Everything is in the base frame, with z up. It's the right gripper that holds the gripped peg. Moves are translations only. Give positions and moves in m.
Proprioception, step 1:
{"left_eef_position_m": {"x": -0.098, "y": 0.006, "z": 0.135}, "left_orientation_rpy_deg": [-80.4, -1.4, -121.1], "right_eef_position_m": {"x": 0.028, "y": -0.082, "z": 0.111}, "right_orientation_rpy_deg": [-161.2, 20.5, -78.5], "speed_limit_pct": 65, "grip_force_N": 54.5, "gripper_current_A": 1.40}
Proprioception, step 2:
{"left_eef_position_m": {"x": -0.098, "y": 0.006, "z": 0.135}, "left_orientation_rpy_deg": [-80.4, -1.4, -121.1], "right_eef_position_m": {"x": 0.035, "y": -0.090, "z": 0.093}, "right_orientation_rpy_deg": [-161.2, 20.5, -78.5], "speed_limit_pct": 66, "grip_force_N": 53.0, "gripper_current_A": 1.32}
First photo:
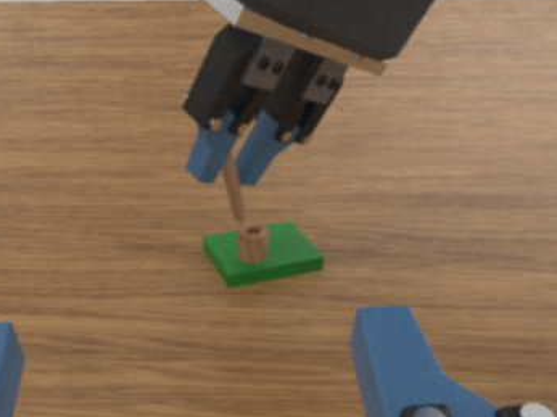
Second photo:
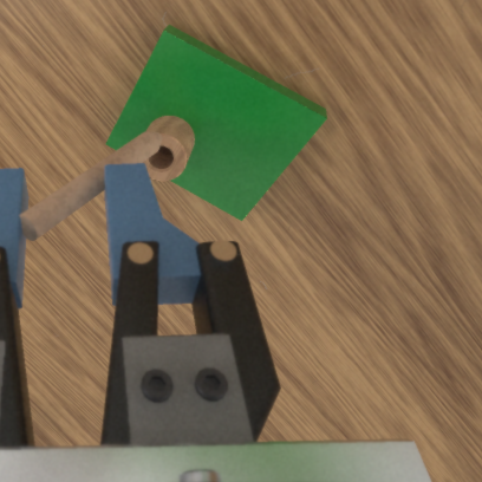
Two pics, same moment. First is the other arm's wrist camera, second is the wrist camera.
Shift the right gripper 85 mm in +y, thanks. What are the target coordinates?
{"x": 0.035, "y": -0.005, "z": 0.093}
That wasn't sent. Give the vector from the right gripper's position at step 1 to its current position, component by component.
{"x": 0.007, "y": -0.008, "z": -0.018}
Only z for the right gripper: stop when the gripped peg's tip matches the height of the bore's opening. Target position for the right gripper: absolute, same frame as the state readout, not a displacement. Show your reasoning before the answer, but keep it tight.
Now at {"x": 0.035, "y": -0.090, "z": 0.093}
Move by {"x": 0.000, "y": 0.000, "z": -0.002}
x: 0.035 + 0.000 = 0.035
y: -0.090 + 0.000 = -0.090
z: 0.093 - 0.002 = 0.091
Answer: {"x": 0.035, "y": -0.090, "z": 0.091}
